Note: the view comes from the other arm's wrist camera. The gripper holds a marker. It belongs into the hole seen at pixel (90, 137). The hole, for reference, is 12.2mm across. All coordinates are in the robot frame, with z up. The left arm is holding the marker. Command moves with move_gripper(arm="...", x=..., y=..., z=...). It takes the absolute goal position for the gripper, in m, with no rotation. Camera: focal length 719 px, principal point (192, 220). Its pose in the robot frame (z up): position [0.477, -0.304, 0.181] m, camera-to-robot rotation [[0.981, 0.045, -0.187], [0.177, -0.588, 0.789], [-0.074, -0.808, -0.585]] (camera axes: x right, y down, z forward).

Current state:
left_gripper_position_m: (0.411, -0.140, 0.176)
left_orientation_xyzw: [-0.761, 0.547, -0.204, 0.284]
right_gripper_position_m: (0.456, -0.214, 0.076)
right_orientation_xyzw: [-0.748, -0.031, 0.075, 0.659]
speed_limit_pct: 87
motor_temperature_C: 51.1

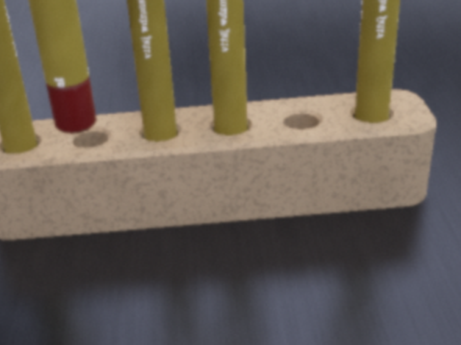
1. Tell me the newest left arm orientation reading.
[-0.761, 0.547, -0.204, 0.284]
